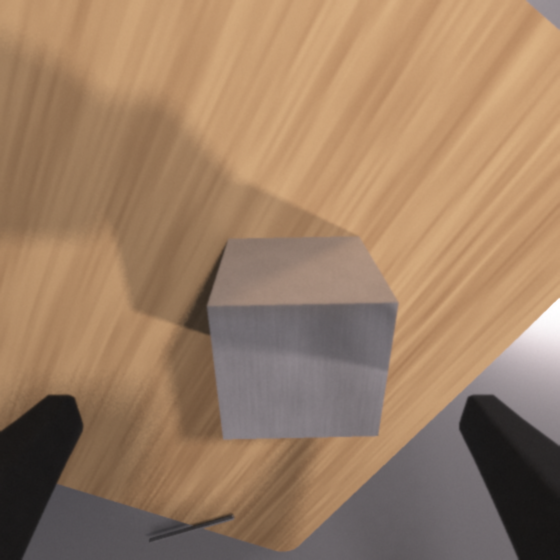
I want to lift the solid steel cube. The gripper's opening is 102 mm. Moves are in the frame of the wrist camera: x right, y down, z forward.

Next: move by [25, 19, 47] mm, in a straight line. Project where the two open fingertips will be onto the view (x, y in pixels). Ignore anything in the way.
[209, 416] and [468, 416]

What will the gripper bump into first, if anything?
Nothing
